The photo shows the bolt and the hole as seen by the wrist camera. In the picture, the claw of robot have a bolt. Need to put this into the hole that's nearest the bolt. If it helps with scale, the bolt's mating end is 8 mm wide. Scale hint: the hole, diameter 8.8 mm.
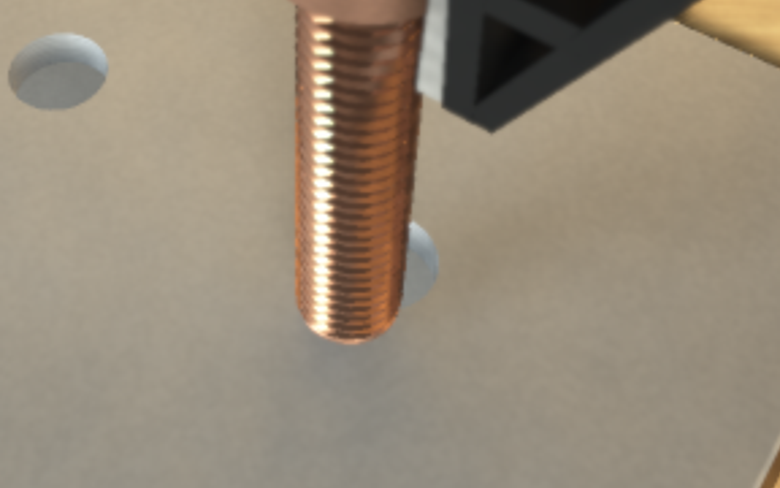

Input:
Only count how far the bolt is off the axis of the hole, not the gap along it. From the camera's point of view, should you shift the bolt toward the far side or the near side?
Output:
The far side

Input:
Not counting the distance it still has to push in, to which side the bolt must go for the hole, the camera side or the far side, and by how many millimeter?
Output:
To the far side, 5 mm.

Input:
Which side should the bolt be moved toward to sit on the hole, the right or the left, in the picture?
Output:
right

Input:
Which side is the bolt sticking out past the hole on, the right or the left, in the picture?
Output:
left

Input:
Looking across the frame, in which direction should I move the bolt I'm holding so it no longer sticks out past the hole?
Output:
To the right.
